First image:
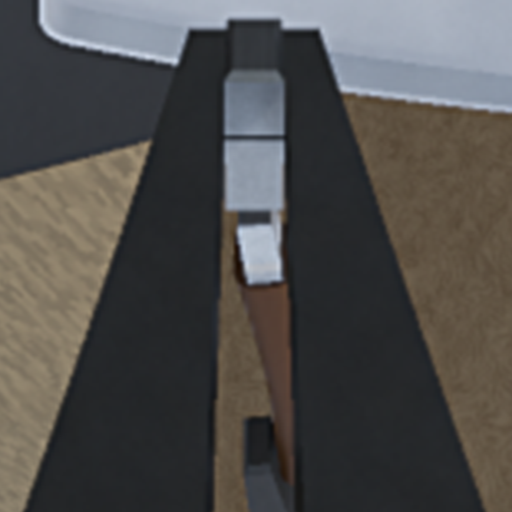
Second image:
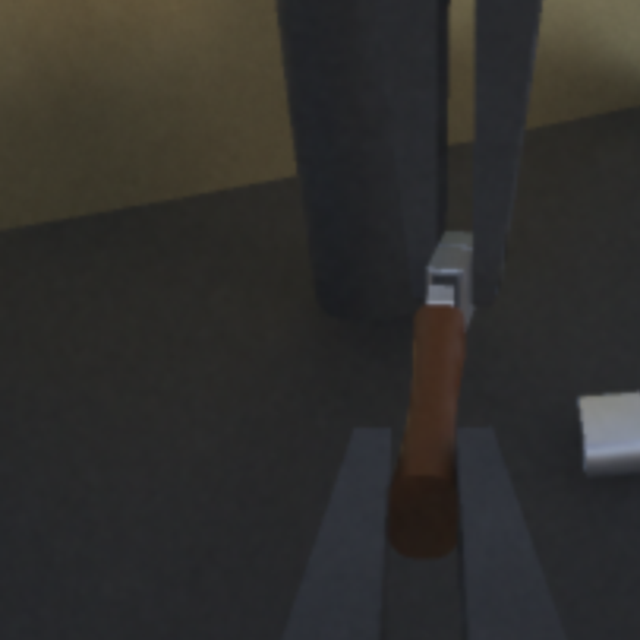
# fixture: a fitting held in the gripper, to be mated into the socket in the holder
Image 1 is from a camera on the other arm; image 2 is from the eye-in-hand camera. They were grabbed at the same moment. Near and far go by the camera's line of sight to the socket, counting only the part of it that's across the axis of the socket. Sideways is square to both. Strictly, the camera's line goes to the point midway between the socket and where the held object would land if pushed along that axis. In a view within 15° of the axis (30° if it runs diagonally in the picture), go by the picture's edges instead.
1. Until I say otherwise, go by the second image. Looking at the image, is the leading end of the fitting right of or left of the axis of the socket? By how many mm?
0.0 mm
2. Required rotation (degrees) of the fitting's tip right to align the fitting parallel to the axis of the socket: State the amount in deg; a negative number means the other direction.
7
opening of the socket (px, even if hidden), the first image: (254, 177)
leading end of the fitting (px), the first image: (254, 199)
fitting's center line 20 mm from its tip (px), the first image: (271, 287)
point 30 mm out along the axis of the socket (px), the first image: (254, 312)
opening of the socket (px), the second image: (445, 303)
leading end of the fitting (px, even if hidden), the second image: (441, 312)
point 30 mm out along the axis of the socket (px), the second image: (417, 370)
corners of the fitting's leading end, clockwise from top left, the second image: (429, 285), (454, 286), (453, 338), (429, 337)
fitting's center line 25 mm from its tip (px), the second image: (436, 371)
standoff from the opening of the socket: 4.4 mm
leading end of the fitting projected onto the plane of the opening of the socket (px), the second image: (445, 303)
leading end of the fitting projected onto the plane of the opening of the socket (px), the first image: (254, 177)
